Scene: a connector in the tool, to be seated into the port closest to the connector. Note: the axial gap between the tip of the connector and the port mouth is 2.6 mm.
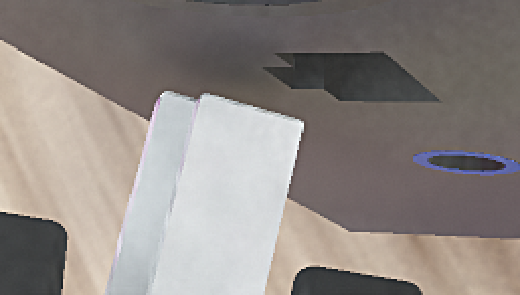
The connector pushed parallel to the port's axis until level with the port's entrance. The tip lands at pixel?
[244, 77]
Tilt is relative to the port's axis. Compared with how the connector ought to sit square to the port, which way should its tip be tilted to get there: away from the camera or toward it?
Away from the camera
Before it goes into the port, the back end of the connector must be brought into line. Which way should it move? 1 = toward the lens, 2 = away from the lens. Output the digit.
1
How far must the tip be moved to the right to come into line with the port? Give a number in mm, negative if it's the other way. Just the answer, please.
8
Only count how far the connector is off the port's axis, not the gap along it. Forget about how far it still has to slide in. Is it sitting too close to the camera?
No
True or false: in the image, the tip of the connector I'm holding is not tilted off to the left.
True
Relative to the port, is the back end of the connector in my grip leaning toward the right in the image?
No
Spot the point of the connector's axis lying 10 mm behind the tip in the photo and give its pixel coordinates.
[202, 269]
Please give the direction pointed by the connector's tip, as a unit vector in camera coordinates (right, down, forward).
[0.26, -0.91, 0.31]
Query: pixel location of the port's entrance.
[360, 78]
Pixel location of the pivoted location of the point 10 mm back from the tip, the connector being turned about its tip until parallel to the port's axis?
[225, 273]
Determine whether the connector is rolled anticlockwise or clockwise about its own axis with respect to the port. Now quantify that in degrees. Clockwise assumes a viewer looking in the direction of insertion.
clockwise, 31.8°
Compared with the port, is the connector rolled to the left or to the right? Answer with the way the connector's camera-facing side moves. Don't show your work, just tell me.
right
